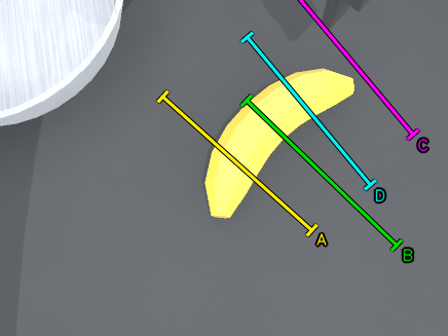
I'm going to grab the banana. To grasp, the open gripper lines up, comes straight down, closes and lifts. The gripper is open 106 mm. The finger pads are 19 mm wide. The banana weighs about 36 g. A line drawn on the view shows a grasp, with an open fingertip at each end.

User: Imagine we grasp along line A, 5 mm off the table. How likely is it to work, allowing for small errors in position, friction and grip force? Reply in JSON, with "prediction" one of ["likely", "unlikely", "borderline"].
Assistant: {"prediction": "likely"}
